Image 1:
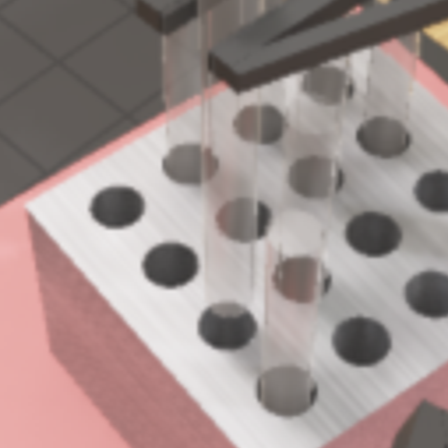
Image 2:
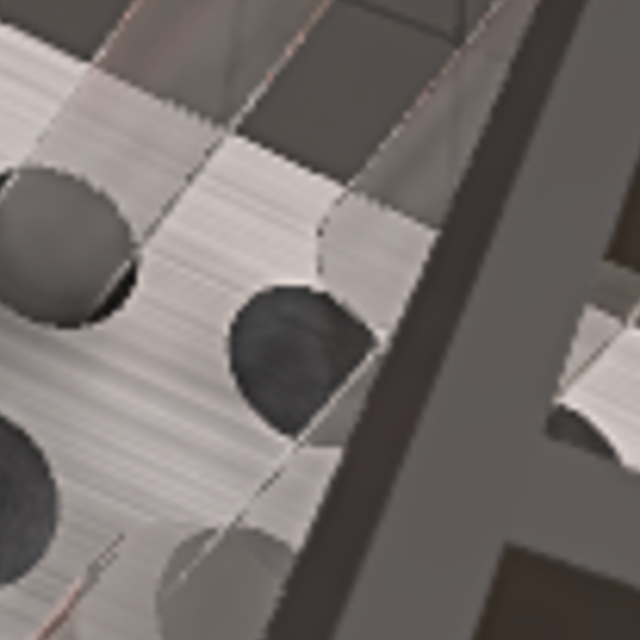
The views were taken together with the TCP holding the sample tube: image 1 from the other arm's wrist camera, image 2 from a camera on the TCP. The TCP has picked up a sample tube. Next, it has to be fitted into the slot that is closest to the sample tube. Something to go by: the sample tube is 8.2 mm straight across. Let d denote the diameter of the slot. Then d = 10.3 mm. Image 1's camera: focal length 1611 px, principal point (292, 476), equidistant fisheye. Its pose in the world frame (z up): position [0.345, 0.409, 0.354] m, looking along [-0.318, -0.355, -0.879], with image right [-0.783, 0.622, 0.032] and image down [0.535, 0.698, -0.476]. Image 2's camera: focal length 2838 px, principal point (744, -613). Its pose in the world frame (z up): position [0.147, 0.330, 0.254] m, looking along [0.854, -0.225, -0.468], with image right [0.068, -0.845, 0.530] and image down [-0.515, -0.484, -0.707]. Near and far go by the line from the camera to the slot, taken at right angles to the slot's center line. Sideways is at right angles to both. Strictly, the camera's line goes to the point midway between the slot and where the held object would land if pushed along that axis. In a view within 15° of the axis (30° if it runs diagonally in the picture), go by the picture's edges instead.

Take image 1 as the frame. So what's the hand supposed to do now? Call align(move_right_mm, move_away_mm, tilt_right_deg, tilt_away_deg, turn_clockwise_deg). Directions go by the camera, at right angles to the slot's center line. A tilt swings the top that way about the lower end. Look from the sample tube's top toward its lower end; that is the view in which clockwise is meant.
align(-0.4, 0.5, 0, 0, 0)
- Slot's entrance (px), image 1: (227, 326)
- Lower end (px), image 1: (229, 297)
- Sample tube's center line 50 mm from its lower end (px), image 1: (230, 93)
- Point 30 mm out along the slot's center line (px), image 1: (226, 218)
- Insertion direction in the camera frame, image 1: [-0.03, 0.48, 0.88]
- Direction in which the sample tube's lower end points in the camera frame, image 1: [-0.03, 0.48, 0.88]
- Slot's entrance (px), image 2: (310, 364)
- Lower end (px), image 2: (375, 270)
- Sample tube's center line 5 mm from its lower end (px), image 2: (418, 219)
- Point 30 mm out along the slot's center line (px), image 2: (577, 46)
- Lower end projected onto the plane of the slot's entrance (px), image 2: (300, 361)
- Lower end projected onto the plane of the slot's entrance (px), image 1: (229, 328)
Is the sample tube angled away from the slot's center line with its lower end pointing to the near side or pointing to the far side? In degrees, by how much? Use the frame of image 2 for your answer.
0 degrees
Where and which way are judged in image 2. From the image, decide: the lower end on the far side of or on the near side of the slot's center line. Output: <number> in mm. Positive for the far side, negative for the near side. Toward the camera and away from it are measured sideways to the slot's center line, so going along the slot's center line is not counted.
-0.3
